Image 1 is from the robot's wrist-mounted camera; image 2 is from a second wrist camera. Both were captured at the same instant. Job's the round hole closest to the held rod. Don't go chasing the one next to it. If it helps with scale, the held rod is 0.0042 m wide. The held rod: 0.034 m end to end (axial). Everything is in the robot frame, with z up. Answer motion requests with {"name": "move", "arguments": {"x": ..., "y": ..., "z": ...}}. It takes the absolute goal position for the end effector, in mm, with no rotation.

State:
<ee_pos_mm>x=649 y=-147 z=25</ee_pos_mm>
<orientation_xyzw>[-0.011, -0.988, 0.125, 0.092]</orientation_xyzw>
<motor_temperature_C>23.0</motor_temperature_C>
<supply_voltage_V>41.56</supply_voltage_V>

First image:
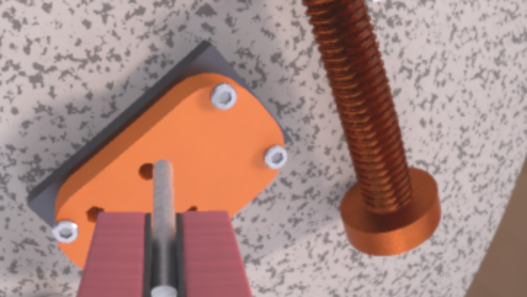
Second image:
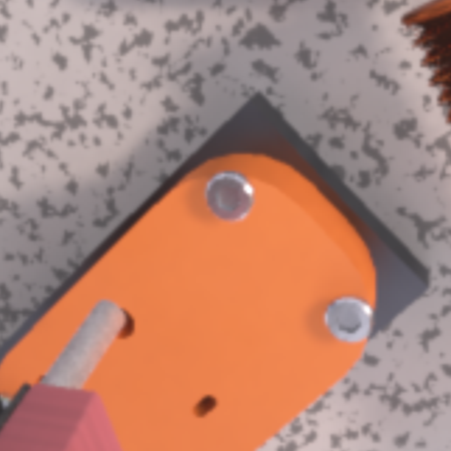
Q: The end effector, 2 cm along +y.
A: {"name": "move", "arguments": {"x": 649, "y": -127, "z": 25}}
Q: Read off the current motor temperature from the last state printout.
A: 23.0 C
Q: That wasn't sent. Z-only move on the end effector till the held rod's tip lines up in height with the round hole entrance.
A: {"name": "move", "arguments": {"x": 649, "y": -147, "z": 17}}
